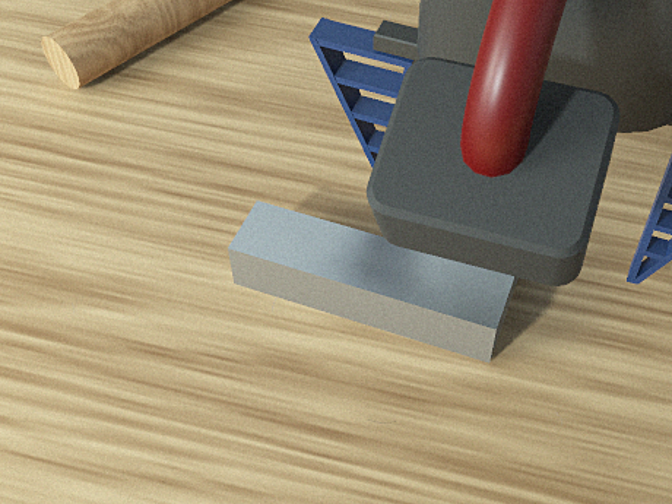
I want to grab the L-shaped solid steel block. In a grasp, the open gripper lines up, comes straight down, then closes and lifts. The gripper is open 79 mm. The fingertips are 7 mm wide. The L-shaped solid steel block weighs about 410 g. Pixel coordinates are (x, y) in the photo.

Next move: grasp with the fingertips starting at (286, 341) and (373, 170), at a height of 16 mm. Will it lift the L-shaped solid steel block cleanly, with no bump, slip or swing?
Yes
